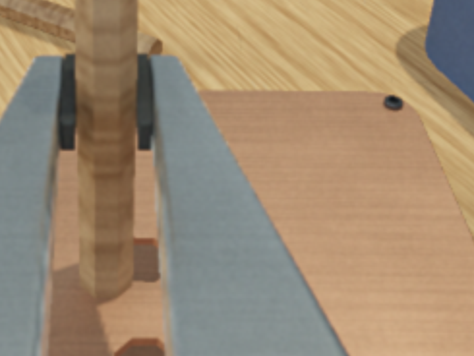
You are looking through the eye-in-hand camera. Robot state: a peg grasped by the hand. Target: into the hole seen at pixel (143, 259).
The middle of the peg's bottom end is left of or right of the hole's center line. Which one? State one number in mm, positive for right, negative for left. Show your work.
Tip at [106, 276], hole at [143, 259]
Gap along the axis ≈ 0.1 mm
Pushed straight in, it lands at [106, 277]
Its miss has a component of 36.6 px left
Scale that way ≈ 5.09 px/mm
Offset = 36.6 / 5.09 = 7.2 mm
Answer: -7.2
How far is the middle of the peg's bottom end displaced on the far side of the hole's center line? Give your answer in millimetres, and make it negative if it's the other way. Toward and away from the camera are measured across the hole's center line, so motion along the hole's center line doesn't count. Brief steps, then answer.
Tip at [106, 276], hole at [143, 259]
Gap along the axis ≈ 0.1 mm
Pushed straight in, it lands at [106, 277]
Its miss has a component of 18.8 px closer to the camera
Scale that way ≈ 4.07 px/mm
Offset = 18.8 / 4.07 = 4.6 mm
Answer: -4.6
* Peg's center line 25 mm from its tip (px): [106, 179]
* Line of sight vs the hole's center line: 42°
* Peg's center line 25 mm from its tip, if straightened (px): [106, 179]
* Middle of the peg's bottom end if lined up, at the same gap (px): [143, 258]
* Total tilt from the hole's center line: 0°
